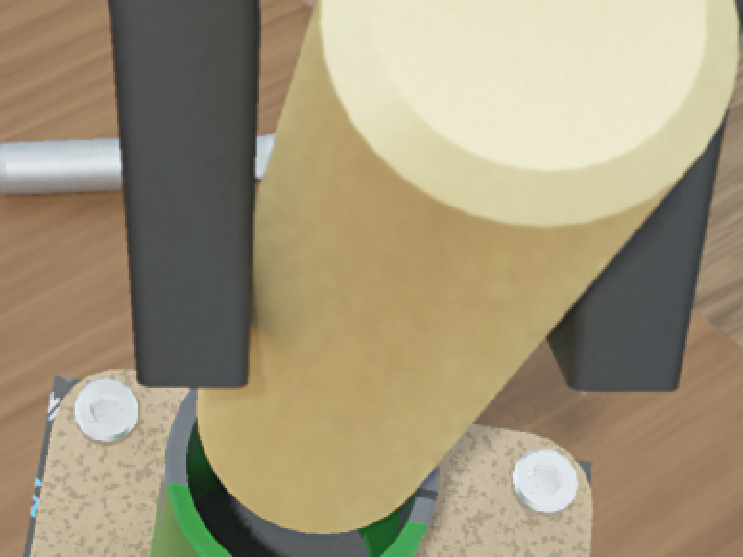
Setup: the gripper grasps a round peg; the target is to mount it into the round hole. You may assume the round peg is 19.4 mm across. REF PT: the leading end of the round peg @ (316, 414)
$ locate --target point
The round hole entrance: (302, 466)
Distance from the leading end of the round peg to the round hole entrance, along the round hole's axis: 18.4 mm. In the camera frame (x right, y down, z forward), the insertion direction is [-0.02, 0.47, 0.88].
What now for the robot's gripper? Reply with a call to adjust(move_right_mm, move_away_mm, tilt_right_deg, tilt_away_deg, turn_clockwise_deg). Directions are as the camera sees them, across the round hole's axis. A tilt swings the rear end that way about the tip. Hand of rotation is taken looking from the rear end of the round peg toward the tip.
adjust(0.2, 1.7, -3, 7, 0)
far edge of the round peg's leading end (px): (344, 325)
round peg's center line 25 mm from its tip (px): (354, 345)
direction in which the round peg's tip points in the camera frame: [-0.03, 0.35, 0.94]
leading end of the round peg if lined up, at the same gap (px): (324, 396)
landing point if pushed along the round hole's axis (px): (295, 483)
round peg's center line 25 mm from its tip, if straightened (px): (351, 302)
